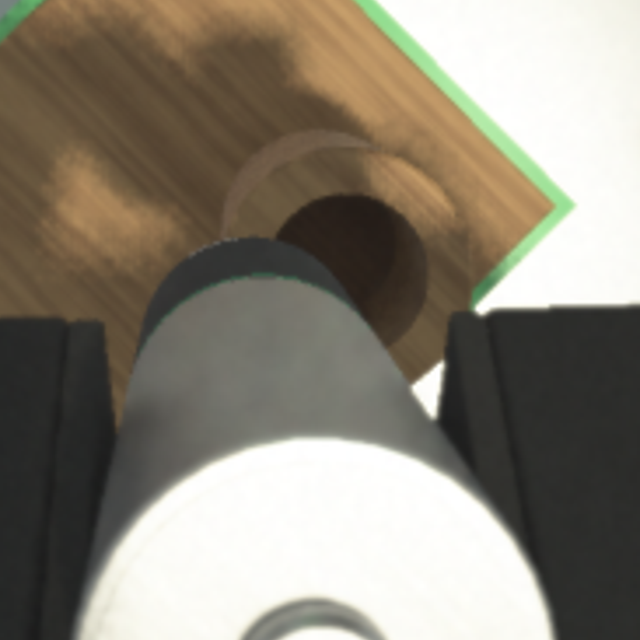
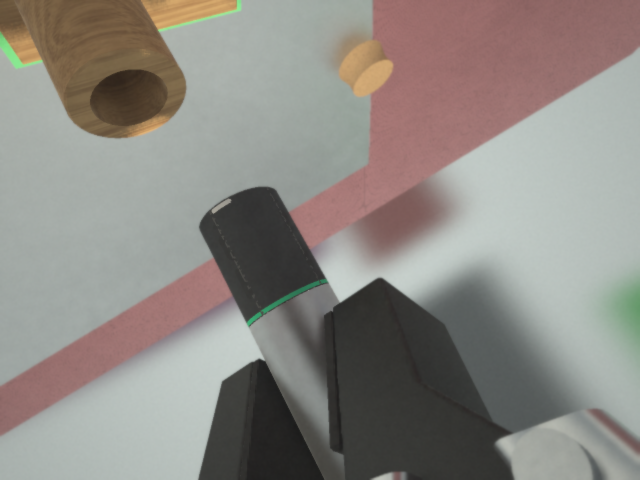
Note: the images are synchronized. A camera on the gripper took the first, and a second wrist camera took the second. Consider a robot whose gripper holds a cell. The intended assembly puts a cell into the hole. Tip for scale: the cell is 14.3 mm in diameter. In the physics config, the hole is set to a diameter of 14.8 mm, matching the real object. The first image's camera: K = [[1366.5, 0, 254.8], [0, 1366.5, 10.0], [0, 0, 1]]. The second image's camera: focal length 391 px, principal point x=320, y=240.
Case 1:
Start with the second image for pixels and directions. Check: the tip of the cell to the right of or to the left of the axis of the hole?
right
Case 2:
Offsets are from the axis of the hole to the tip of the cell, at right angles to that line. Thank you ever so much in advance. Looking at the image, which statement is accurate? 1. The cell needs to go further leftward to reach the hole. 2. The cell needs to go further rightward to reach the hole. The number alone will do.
1
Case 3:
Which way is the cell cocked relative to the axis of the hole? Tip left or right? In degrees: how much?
1° right
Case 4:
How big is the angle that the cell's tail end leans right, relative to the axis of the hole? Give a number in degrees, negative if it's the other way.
-1
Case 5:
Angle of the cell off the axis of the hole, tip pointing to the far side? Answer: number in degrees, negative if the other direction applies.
-1
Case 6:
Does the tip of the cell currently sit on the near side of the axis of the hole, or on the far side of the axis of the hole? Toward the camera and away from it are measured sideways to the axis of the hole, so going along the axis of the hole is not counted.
near side
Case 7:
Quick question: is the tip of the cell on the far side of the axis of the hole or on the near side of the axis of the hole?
near side
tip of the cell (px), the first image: x=249, y=346
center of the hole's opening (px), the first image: x=347, y=275
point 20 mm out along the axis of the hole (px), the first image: x=370, y=314
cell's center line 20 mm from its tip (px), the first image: x=264, y=423
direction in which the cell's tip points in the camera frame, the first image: [-0.04, 0.05, 1.00]
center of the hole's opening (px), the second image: x=130, y=99
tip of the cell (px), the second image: x=238, y=210
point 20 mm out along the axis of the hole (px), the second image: x=173, y=179
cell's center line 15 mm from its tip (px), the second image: x=280, y=287
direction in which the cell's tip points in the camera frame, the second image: [-0.49, -0.84, 0.22]
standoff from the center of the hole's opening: 33.6 mm
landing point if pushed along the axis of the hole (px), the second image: x=157, y=65
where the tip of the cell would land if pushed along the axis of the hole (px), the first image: x=244, y=272
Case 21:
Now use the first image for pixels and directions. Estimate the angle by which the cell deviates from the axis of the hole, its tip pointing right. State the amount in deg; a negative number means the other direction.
-1
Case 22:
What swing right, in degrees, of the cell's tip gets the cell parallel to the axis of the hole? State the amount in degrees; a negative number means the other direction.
1
